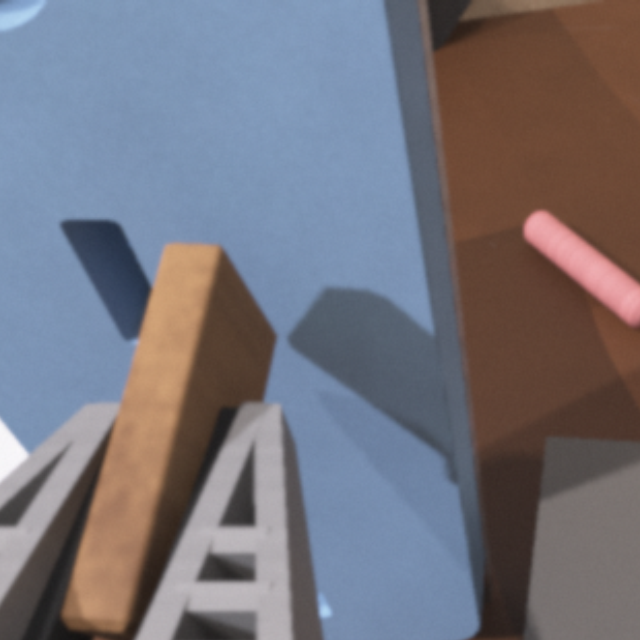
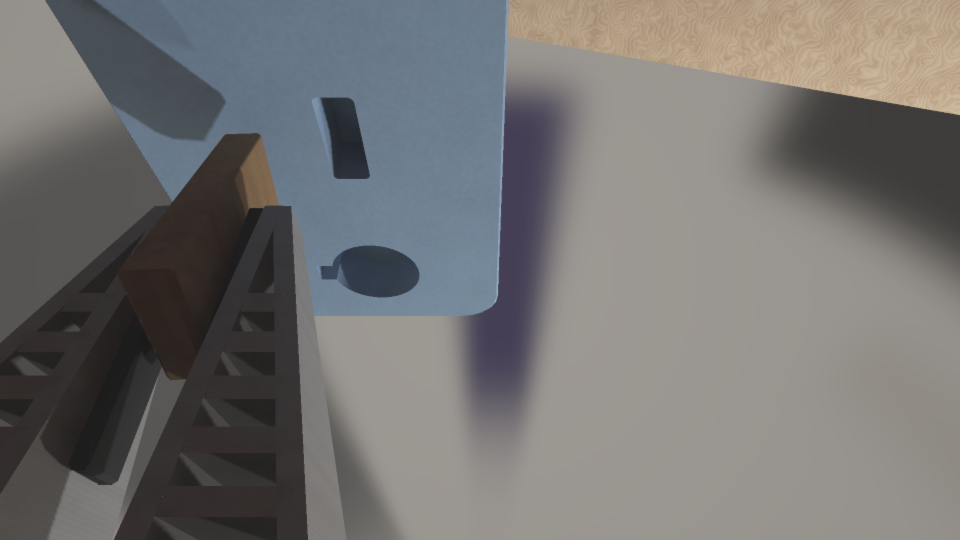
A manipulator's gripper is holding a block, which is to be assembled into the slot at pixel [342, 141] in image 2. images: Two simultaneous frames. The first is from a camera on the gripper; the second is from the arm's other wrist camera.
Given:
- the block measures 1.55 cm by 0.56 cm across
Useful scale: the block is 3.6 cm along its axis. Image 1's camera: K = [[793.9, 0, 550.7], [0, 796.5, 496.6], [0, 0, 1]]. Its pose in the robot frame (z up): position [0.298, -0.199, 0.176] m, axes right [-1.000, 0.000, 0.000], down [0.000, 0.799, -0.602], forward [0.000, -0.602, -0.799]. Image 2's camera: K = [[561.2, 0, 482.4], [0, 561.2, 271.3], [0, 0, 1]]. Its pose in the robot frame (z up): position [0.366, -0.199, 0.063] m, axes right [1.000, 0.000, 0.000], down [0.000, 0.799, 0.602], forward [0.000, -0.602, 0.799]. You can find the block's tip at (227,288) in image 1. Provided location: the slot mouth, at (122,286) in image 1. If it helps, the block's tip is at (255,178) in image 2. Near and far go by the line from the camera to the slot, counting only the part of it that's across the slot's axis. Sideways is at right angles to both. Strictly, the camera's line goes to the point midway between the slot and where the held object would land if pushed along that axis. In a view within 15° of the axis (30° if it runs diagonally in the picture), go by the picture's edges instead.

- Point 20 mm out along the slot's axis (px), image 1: (52,425)
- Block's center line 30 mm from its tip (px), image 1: (156,581)
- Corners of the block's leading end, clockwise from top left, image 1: (175,242), (219,244), (272,328), (234,326)
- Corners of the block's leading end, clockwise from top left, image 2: (229,136), (258,135), (279,217), (253,218)
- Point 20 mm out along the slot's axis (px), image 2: (320,238)
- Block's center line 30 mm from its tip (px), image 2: (187,299)
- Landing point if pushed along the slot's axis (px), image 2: (263,158)
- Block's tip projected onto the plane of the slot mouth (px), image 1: (239,259)
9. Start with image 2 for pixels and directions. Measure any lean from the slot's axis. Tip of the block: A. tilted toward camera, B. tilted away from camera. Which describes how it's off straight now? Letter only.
B
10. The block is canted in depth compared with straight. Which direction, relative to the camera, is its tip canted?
Away from the camera
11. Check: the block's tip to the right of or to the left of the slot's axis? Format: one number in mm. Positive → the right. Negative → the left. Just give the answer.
-10.7
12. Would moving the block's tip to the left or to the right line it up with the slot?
Right
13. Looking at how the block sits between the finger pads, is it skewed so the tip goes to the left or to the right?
Left
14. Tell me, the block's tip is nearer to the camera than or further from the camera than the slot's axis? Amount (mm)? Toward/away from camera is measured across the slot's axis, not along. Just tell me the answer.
Further, 9.0 mm
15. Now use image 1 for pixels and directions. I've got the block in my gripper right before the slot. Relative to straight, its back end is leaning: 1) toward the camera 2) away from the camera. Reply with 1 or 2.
2
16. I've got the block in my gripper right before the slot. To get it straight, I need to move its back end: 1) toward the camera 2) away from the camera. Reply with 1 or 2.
1
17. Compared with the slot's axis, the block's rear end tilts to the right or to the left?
Right
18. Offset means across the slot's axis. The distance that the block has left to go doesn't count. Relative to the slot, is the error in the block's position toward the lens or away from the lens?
Toward the lens
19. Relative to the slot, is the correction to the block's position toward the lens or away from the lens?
Away from the lens
